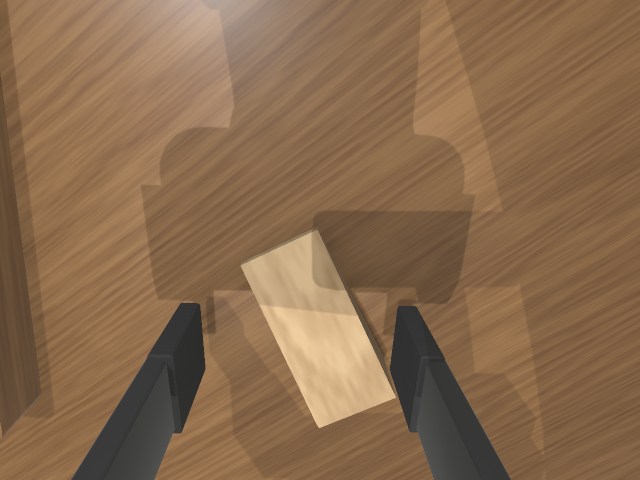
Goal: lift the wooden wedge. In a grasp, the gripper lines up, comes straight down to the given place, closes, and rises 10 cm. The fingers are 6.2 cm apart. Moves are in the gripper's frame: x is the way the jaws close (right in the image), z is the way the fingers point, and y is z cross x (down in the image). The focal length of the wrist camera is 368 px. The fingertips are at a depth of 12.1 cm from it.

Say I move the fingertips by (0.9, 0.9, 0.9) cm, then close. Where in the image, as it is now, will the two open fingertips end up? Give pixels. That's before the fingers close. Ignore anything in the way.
(237, 342) and (408, 343)

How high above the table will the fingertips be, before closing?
0.7 cm

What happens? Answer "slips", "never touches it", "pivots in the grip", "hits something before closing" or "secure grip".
secure grip

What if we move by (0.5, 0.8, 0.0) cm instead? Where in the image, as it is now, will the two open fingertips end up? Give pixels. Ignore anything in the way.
(219, 357) and (403, 358)

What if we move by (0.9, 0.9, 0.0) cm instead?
(231, 360) and (414, 361)
